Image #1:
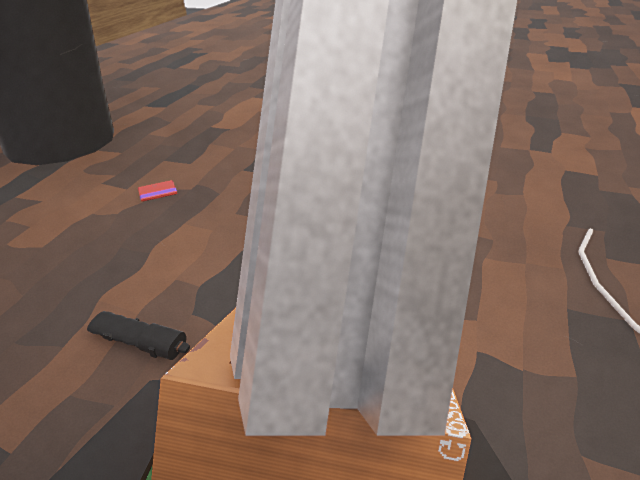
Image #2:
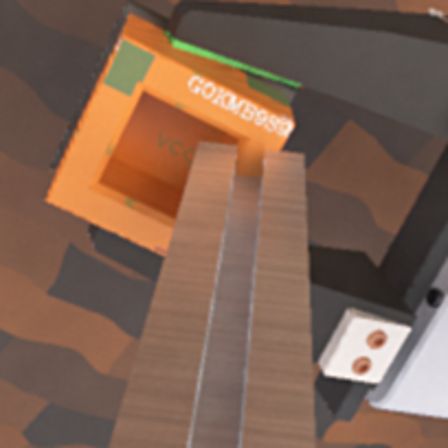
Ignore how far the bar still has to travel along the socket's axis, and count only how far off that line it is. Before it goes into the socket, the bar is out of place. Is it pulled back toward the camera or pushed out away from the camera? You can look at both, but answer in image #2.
Pushed out

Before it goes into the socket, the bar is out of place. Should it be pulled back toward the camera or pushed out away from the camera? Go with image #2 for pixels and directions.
Pulled back

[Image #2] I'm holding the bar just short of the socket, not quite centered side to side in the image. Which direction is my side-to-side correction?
Leftward.

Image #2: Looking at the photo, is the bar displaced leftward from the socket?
No

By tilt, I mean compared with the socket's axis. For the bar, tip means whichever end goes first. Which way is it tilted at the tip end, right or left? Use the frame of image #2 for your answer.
right

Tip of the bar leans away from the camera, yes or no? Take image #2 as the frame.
Yes

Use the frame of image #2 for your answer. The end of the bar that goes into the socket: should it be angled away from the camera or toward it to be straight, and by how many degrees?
Toward the camera, 2°

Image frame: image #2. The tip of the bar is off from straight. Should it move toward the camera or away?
toward

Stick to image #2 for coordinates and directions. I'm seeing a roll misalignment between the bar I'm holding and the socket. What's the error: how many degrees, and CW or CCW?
21° CCW
